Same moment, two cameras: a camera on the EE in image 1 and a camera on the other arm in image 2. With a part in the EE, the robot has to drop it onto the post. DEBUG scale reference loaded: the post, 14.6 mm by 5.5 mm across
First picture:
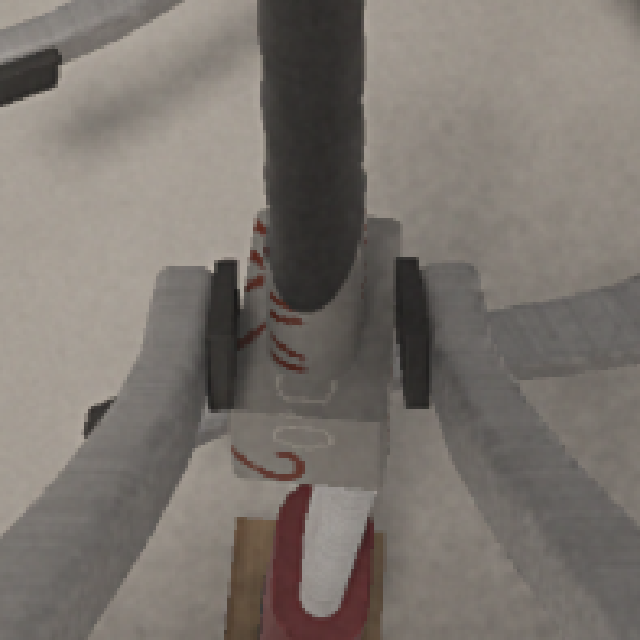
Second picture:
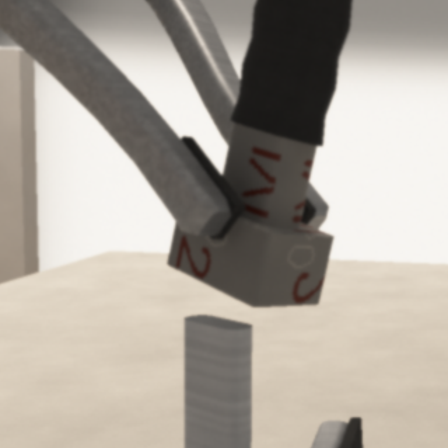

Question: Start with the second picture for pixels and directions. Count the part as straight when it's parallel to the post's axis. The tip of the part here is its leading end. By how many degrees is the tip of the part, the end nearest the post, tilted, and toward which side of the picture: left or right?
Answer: 11° to the left
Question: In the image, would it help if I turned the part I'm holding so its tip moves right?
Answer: Yes
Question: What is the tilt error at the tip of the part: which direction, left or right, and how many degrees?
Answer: Left, 11°
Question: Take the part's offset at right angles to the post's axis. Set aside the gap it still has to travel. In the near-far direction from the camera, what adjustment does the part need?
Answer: Move it nearer the camera.
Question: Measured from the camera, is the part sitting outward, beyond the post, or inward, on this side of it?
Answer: Outward
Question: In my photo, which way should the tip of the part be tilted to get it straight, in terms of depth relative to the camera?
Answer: Toward the camera
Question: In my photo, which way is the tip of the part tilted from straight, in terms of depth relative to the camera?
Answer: Away from the camera
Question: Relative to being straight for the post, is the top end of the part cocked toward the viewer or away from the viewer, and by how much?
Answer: Toward the viewer, 4°
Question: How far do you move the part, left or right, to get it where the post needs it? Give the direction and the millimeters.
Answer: 4.1 mm left
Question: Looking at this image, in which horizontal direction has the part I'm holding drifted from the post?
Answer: To the right.
